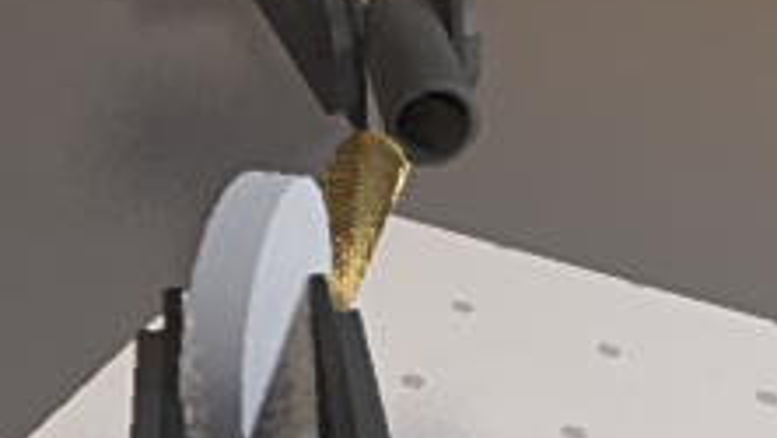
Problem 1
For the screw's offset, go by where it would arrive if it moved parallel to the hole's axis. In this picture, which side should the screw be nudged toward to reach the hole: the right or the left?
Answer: It should be nudged toward the right.
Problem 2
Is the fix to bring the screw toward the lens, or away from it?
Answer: Toward the lens, 1.2 mm.
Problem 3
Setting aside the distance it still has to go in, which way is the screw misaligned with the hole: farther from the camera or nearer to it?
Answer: Farther
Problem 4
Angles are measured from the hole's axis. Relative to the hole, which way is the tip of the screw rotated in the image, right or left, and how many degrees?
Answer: Right, 19.9 degrees
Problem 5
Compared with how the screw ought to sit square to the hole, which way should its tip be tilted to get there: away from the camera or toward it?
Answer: Toward it
